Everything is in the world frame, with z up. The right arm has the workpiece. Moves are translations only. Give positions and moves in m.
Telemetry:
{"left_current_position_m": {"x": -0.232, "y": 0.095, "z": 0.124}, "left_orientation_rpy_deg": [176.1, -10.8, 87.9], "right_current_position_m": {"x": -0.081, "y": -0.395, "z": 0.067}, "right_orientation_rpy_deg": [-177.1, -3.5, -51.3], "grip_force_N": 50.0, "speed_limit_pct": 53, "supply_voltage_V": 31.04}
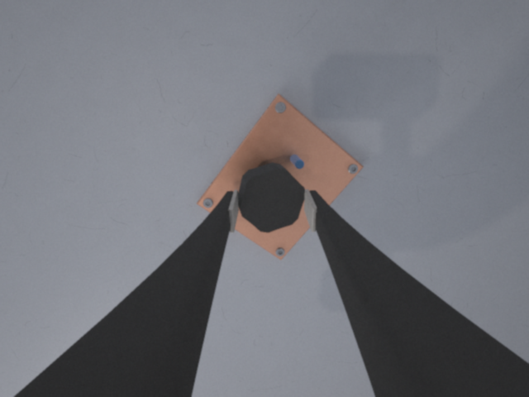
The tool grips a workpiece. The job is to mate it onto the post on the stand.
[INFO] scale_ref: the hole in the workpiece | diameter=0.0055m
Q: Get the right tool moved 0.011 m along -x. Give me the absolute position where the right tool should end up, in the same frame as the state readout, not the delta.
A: {"x": -0.092, "y": -0.395, "z": 0.067}
